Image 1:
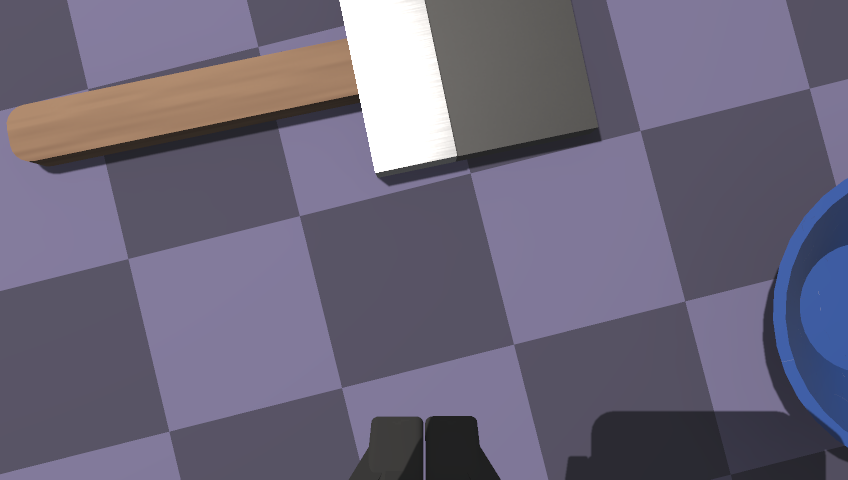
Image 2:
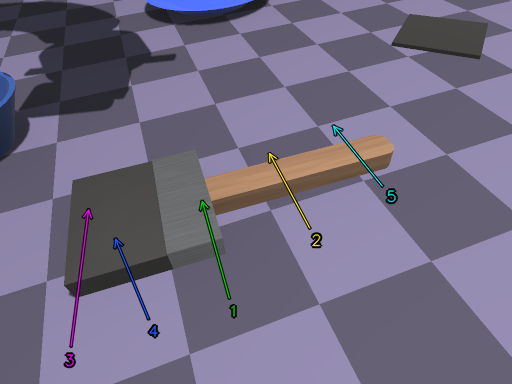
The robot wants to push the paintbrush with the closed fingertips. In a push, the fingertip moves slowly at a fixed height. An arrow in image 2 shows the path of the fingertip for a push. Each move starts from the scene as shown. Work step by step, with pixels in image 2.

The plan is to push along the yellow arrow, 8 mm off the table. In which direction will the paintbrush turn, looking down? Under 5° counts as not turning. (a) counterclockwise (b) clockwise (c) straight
Center of mass: (199, 199)
Path: (309, 228) to (269, 153)
Looking along the push, its line passes 47 mm right of the center of mass.
Pushing on the right turns it counterclockwise.
Answer: a

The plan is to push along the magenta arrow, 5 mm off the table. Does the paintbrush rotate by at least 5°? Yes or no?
Center of mass: (199, 199)
Path: (71, 346) to (88, 209)
Looking along the push, its line passes 60 mm left of the center of mass.
Pushing on the left turns it clockwise.
Answer: Yes

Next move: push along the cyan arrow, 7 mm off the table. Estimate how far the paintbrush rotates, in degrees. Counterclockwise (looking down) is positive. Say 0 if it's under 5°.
Center of mass: (199, 199)
Path: (382, 186) to (333, 126)
Looking along the push, its line passes 95 mm right of the center of mass.
Pushing on the right turns it counterclockwise.
Answer: 24
